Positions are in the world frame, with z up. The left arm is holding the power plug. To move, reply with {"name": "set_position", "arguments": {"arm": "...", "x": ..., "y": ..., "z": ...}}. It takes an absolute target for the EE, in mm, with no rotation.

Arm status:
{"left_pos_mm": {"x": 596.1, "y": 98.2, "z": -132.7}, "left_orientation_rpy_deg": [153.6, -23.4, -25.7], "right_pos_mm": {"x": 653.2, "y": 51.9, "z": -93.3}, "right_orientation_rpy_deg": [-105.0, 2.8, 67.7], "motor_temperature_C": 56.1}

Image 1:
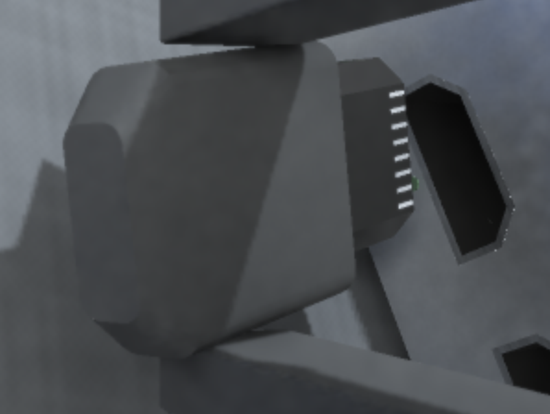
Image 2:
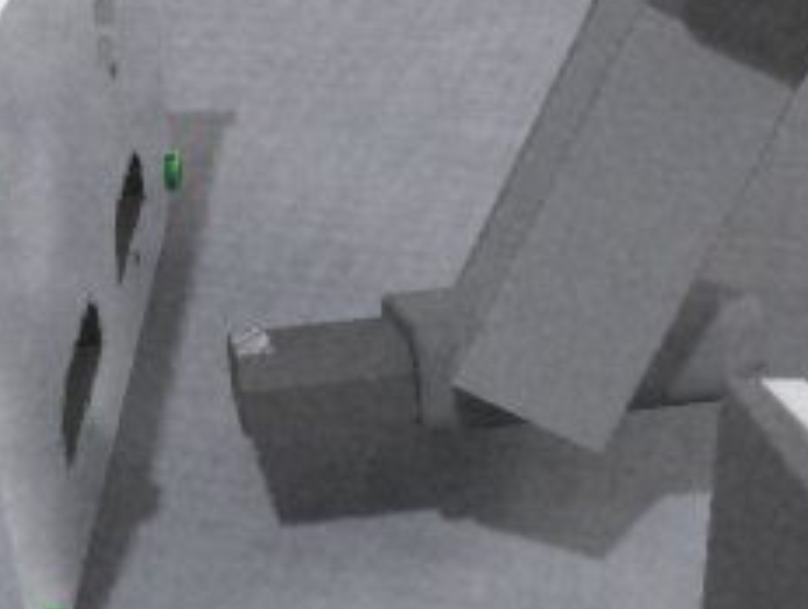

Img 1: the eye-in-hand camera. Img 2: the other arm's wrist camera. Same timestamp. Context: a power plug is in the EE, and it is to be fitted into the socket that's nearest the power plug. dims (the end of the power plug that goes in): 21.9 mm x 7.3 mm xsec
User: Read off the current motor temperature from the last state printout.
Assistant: 56.1 C
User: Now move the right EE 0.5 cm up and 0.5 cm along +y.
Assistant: {"name": "set_position", "arguments": {"arm": "right", "x": 653.2, "y": 56.9, "z": -88.3}}
